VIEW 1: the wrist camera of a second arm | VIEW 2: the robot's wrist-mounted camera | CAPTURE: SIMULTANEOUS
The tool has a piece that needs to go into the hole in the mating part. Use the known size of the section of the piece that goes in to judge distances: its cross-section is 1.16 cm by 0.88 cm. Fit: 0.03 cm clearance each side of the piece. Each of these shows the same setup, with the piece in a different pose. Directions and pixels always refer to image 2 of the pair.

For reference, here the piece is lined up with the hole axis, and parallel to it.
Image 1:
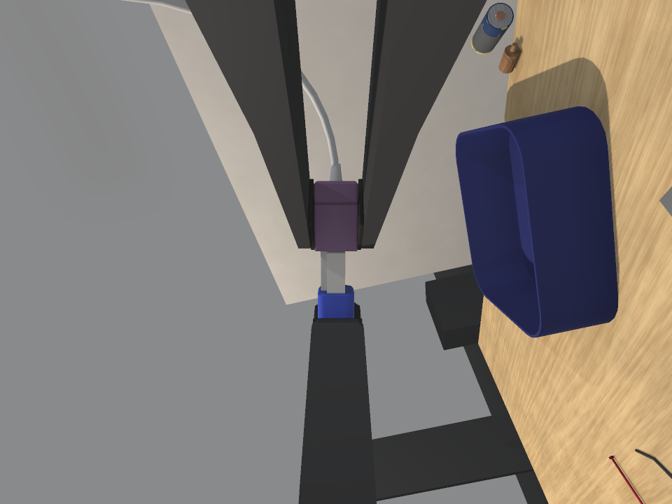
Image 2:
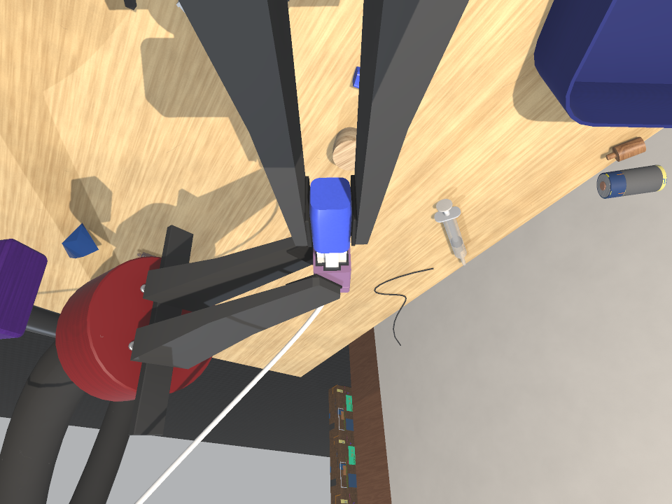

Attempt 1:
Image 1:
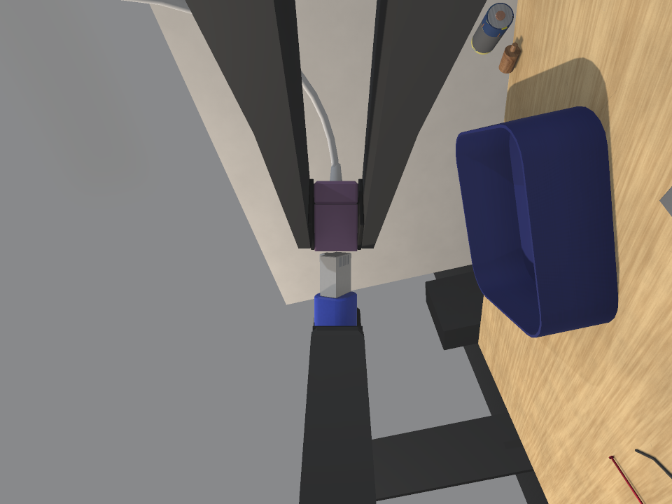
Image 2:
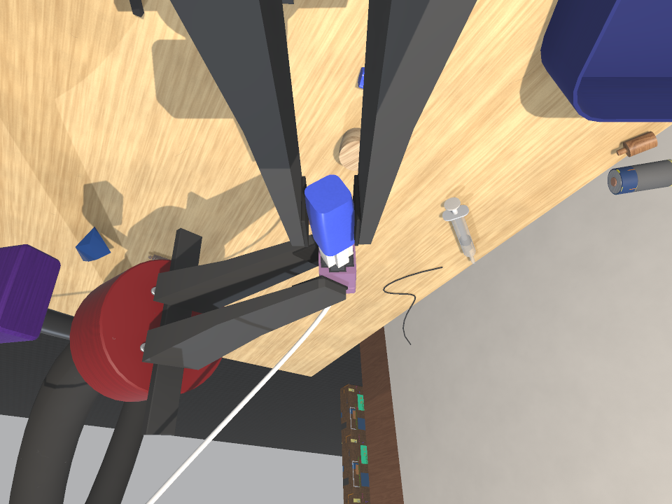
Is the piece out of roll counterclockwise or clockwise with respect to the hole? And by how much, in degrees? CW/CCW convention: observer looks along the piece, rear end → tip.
Counterclockwise, 29.4°
